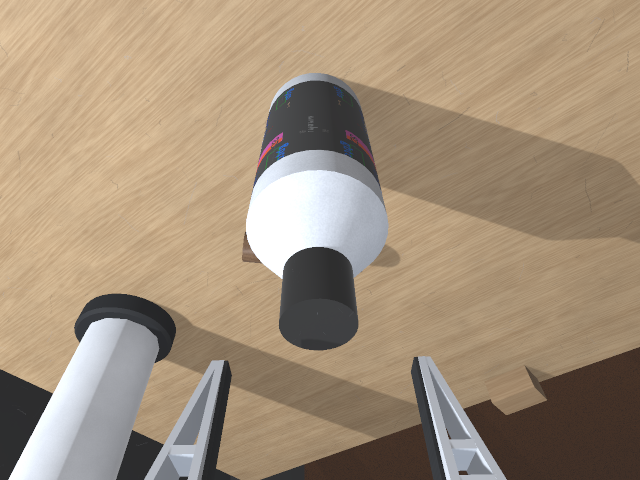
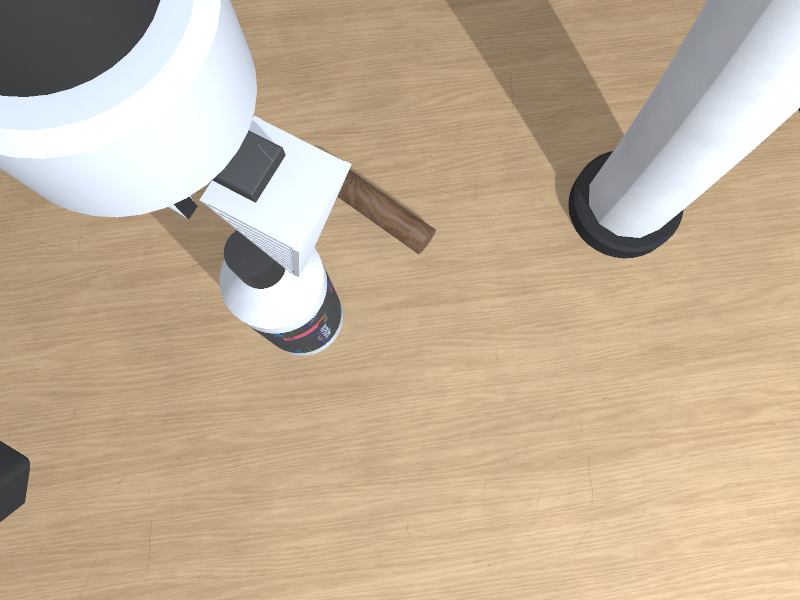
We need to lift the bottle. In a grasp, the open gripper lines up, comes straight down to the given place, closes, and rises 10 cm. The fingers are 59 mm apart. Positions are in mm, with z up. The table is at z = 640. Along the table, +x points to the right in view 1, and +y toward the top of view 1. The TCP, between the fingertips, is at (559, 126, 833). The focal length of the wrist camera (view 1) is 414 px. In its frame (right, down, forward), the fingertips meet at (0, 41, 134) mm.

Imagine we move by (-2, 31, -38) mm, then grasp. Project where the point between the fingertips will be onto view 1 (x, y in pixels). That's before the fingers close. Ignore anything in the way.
(314, 218)

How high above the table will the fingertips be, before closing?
155 mm

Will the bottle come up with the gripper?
No.
